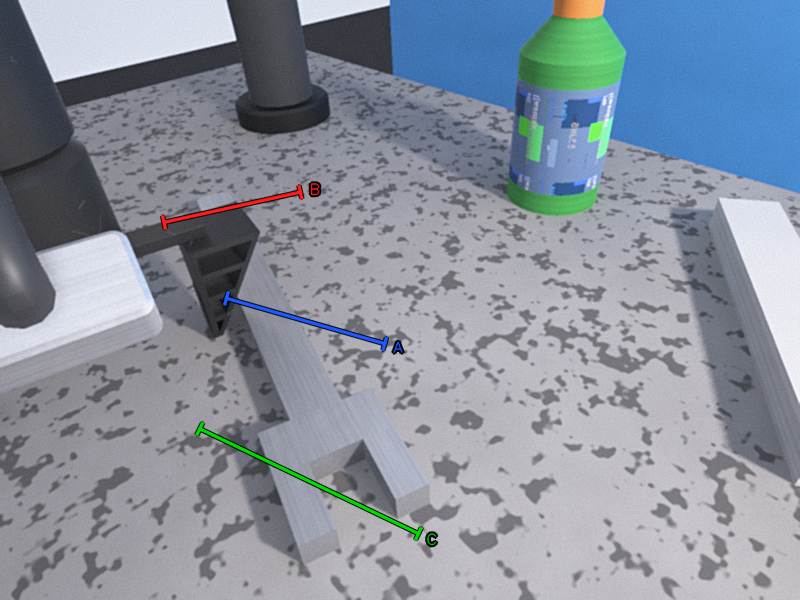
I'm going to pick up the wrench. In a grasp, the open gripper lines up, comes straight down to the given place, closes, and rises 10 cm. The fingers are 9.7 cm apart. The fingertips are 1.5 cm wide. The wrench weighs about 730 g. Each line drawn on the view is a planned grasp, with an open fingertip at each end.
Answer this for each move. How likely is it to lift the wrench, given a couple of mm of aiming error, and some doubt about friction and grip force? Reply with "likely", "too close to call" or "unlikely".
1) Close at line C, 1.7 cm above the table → unlikely
